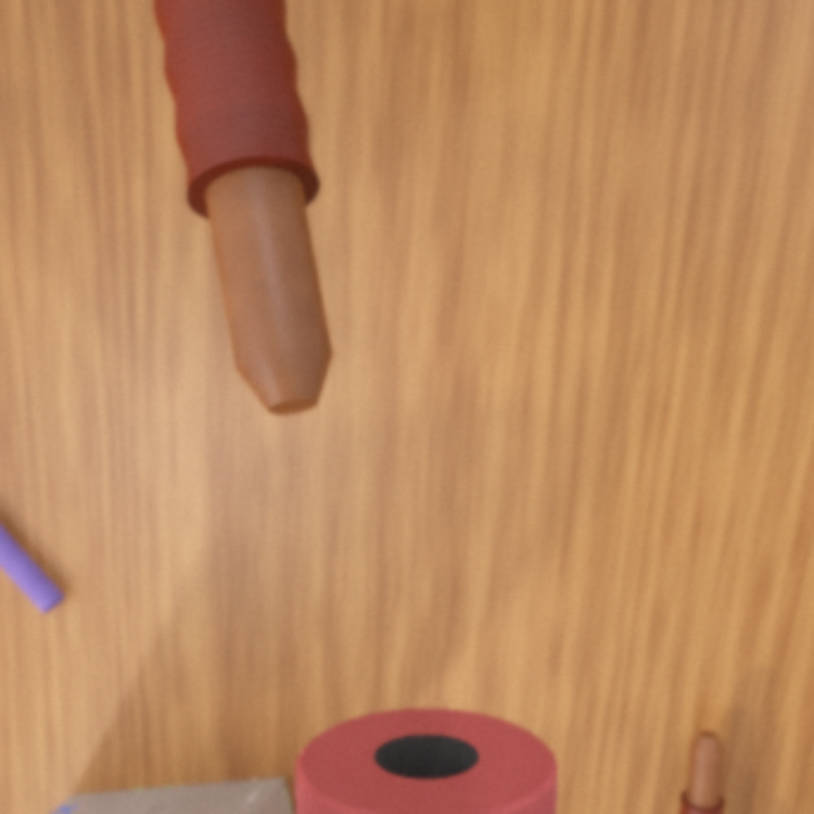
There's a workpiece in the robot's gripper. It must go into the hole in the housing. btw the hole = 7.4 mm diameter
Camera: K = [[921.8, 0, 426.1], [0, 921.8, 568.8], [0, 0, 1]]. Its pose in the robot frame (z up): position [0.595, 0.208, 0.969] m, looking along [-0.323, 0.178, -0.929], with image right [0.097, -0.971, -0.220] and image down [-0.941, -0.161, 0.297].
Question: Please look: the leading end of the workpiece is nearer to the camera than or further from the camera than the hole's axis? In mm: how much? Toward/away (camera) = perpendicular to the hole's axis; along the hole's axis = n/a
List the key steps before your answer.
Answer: Tip at (293, 407), hole at (426, 755)
Gap along the axis ≈ 23.7 mm
Pushed straight in, it lands at (303, 720)
Its miss has a component of 38.3 px further from the camera
Scale that way ≈ 5.6 px/mm
Offset = 38.3 / 5.6 = 6.8 mm
So: Further, 6.8 mm

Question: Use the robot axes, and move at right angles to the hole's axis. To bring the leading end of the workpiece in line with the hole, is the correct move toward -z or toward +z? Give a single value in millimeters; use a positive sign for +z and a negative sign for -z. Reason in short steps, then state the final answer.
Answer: Move to the right ≈ 8.9 mm, along [0.09, -0.95, -0.29]
Move further from the camera ≈ -6.8 mm, along [-0.10, 0.28, -0.95]
z: 8.9 × -0.29 + -6.8 × -0.95 = 3.9 mm
So: +3.9

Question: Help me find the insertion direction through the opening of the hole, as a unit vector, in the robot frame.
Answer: [-0.99, -0.12, 0.07]

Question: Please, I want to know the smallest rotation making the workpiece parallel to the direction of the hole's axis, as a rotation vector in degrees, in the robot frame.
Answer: [1, -15, -15]

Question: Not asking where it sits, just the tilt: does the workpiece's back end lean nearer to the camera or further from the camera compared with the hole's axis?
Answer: Further

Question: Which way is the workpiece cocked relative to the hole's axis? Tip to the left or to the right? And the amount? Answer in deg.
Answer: Right, 9 degrees

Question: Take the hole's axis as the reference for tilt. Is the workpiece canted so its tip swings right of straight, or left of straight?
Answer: Right

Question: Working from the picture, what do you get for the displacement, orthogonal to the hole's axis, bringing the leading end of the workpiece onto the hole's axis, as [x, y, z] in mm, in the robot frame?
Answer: [1.5, -10.4, 3.9]

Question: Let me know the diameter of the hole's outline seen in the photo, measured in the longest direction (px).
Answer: 105 px

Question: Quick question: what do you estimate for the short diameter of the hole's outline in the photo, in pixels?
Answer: 45 px

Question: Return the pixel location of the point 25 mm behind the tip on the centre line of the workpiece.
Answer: (232, 74)

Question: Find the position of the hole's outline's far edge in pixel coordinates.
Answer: (422, 734)

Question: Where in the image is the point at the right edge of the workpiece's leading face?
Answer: (318, 403)

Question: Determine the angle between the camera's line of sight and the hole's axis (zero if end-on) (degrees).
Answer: 65 degrees

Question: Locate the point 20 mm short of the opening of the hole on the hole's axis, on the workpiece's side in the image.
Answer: (426, 470)

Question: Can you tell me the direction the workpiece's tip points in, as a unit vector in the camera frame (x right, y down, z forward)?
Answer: [0.19, 0.98, -0.08]
